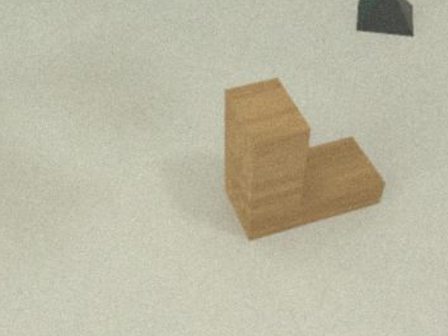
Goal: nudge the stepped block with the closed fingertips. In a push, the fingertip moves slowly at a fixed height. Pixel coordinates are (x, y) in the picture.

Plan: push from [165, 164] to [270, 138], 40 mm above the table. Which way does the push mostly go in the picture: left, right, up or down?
right

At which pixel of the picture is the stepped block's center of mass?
[282, 168]

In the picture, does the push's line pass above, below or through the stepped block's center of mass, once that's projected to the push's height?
Above it

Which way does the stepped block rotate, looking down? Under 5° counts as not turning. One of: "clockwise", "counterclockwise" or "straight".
clockwise
